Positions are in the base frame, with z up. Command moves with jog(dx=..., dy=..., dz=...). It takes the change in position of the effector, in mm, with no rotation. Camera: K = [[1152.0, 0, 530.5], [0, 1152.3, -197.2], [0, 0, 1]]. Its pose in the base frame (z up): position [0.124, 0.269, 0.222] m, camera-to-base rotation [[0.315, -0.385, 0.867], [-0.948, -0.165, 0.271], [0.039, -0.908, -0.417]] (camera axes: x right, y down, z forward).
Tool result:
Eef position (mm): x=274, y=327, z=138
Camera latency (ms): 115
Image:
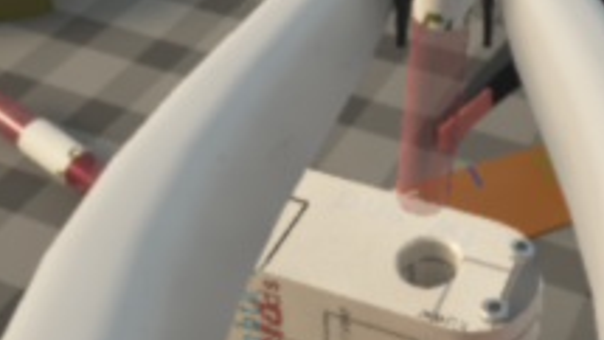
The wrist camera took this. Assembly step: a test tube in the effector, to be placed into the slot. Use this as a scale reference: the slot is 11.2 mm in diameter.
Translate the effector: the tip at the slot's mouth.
jog(dx=-3, dy=-3, dz=-11)
